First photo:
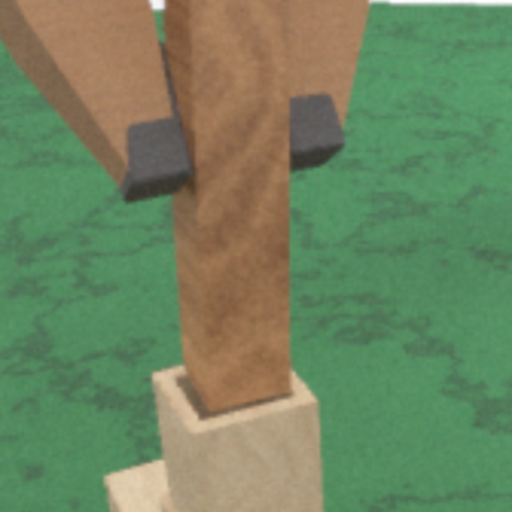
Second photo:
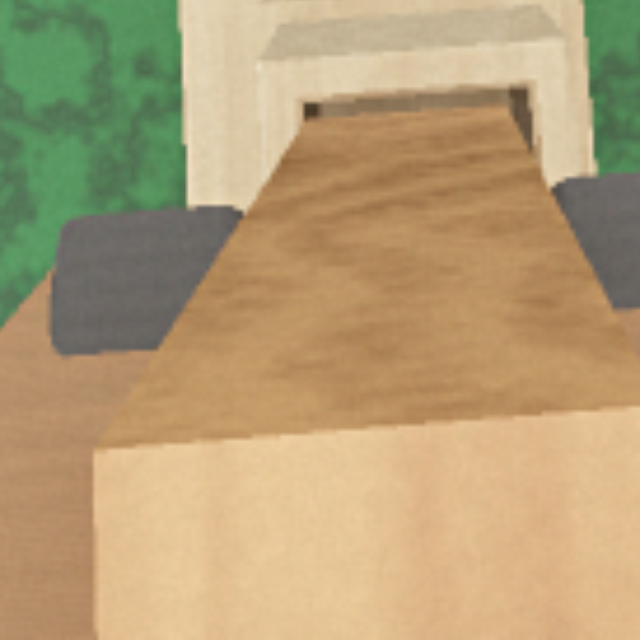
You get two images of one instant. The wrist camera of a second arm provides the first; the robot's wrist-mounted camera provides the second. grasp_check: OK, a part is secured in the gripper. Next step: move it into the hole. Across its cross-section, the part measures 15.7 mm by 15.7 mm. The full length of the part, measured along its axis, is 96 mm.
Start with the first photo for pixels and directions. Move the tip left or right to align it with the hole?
left

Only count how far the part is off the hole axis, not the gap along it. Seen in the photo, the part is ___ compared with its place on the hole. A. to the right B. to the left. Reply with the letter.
A

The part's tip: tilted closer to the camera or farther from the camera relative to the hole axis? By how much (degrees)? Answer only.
3° farther

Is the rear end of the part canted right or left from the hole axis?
right

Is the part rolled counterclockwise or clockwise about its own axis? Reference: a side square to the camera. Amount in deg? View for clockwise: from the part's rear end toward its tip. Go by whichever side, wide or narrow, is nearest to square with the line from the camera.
18° counterclockwise
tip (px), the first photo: [236, 380]
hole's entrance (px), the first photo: [232, 385]
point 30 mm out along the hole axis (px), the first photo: [219, 236]
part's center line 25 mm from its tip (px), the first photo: [231, 260]
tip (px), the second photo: [412, 217]
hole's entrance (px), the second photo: [424, 214]
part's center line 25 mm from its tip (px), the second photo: [410, 275]
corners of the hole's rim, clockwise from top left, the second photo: [303, 104], [530, 87], [547, 326], [315, 345]
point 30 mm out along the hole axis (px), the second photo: [433, 315]
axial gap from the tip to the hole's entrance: 0.7 mm
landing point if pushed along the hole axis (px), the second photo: [412, 216]
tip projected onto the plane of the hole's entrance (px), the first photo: [236, 383]
